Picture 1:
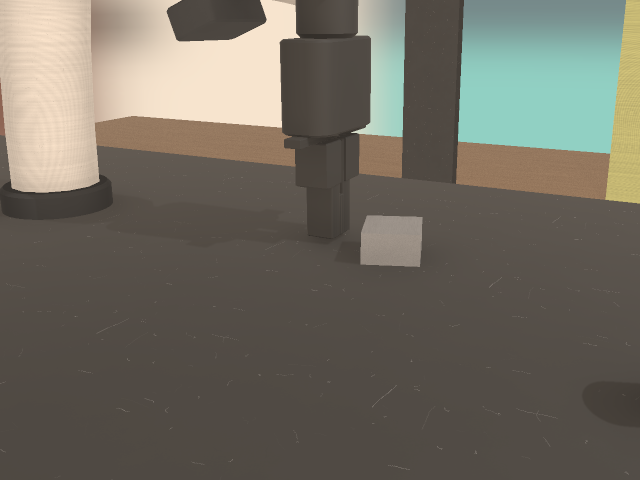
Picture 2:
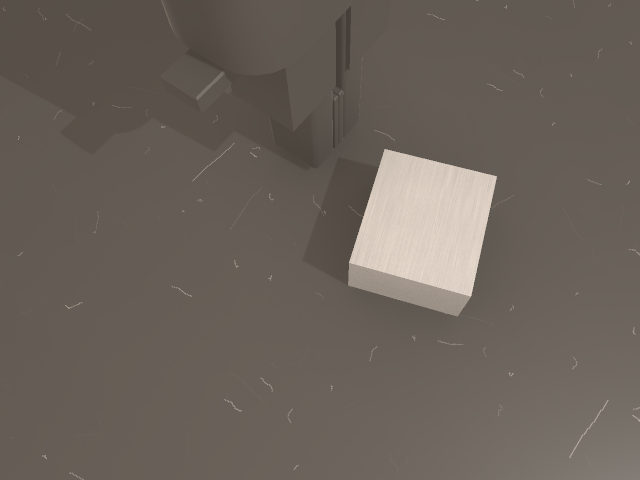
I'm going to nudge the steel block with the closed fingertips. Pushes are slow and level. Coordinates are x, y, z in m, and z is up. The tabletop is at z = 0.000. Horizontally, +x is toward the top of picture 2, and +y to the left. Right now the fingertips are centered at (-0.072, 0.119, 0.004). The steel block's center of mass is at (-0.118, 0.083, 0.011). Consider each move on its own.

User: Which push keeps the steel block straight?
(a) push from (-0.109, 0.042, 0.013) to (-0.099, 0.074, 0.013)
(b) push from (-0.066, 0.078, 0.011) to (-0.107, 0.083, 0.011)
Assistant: (b)

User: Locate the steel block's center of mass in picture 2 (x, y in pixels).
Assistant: (420, 232)

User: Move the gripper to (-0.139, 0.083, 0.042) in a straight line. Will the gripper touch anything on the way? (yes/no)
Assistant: yes
